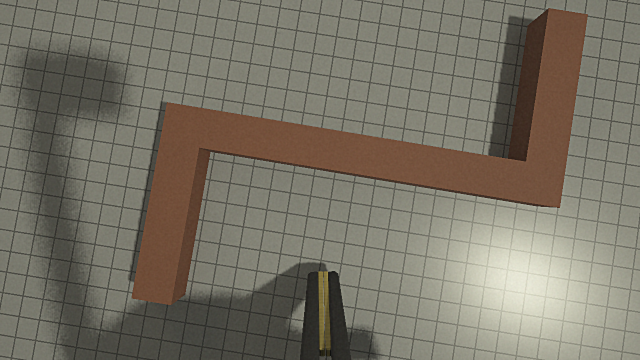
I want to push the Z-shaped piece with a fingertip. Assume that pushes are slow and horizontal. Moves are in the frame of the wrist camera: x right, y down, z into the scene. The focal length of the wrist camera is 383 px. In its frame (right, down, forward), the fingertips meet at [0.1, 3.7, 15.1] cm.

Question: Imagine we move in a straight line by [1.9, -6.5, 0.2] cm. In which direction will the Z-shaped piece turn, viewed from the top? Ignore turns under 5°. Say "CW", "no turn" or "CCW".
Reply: no turn

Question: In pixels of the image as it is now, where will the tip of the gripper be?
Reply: [370, 110]

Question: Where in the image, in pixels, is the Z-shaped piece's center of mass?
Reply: [360, 156]

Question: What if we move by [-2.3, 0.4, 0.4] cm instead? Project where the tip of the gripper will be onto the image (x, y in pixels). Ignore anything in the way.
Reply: [266, 282]
